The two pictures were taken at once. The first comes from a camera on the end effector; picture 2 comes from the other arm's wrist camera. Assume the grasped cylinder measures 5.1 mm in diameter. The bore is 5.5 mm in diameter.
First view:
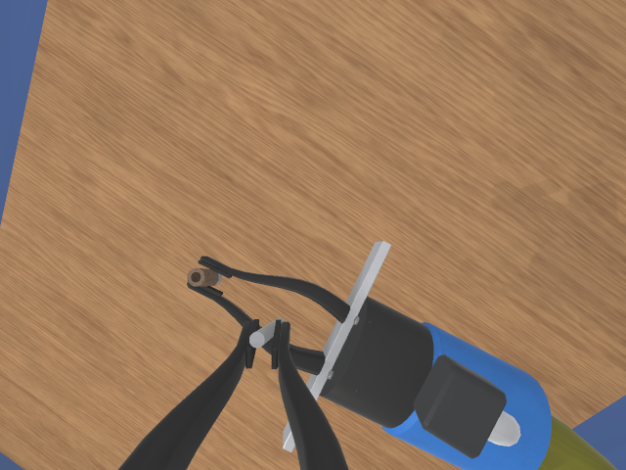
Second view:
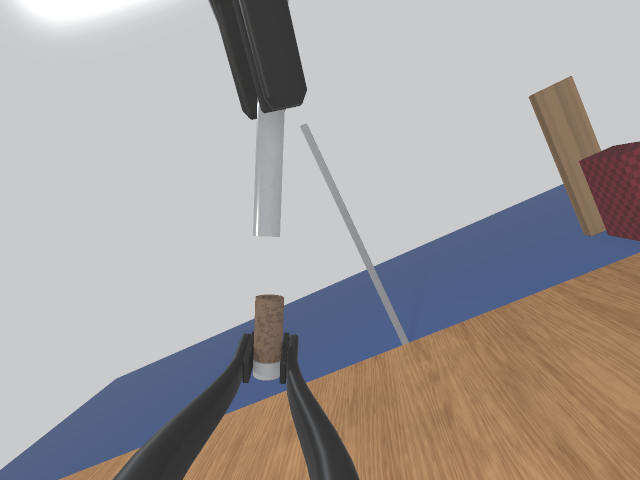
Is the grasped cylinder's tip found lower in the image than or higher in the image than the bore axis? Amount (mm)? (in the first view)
Lower, 28.7 mm
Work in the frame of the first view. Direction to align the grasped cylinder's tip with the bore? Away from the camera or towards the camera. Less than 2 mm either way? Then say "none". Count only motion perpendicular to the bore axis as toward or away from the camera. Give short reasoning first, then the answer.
The first view: tip at (280, 323), bore at (195, 277)
The second view: tip at (266, 236), bore at (269, 297)
Let g be the gap along the axis, d the offset away from the first view's camera, and s the offset downward in the first view
s ≈ 28.7 mm
In the first view it looks -37.9 mm out along the axis: 0.4 g + 0.9 d - 0.17 s = -37.9
In the second view it looks 11.4 mm out along the axis: 0.98 g + 0.16 d - 0.1 s = 11.4
Solving: g = 22.2 mm, d = -46.5 mm
Final answer: Away
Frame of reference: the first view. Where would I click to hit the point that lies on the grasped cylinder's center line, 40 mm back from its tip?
(259, 337)
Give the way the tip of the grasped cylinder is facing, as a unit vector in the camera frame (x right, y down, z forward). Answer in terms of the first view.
[0.08, 0.13, 0.99]
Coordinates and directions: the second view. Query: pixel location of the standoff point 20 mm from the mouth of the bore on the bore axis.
(271, 239)
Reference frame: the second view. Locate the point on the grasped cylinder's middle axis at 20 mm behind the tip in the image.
(270, 130)
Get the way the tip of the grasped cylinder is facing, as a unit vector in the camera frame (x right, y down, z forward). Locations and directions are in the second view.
[-0.04, 1.00, 0.03]
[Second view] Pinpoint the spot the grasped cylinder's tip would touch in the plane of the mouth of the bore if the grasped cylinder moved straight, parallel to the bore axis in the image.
(262, 352)
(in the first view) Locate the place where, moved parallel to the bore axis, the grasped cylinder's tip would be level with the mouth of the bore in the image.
(287, 318)
